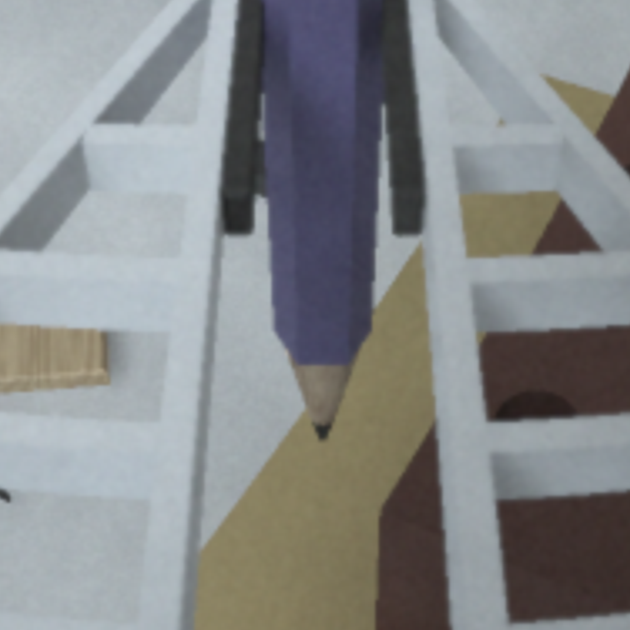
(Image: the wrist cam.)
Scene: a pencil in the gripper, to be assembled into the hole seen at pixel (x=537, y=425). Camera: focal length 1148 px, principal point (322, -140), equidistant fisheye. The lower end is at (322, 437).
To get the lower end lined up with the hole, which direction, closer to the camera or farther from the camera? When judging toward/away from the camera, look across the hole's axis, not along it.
farther
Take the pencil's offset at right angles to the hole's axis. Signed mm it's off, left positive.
23.5 mm
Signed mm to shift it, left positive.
-23.5 mm
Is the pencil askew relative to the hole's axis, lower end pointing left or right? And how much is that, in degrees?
1° left
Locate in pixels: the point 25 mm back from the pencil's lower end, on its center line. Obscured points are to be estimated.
(322, 295)
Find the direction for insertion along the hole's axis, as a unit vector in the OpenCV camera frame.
[0.02, 0.87, 0.50]
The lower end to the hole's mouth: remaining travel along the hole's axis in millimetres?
10.6 mm
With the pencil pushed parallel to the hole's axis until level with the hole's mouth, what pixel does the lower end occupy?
(324, 484)
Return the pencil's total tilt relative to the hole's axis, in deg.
1
